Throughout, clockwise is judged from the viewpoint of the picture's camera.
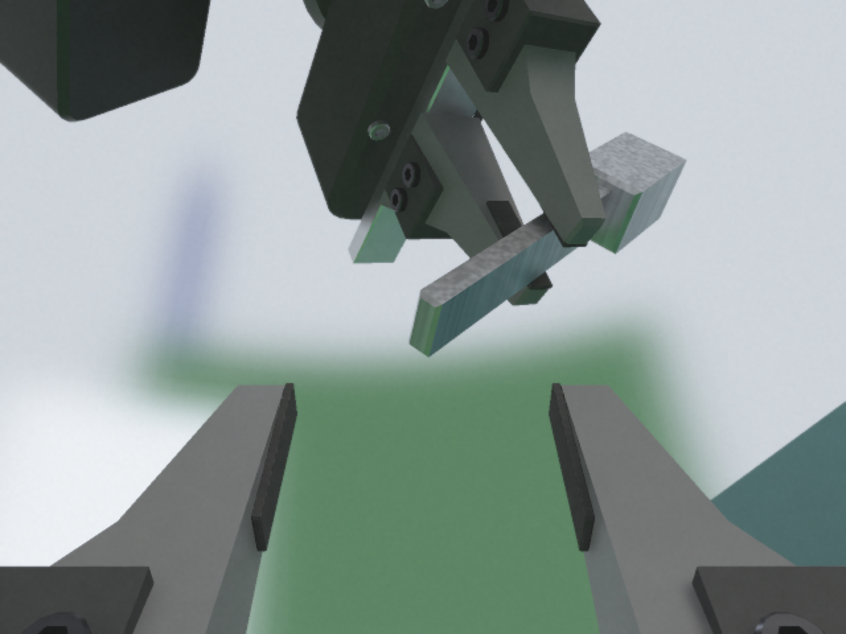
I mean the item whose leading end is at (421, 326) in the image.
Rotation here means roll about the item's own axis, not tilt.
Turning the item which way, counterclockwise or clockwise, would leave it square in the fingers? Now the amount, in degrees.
Clockwise, 16°
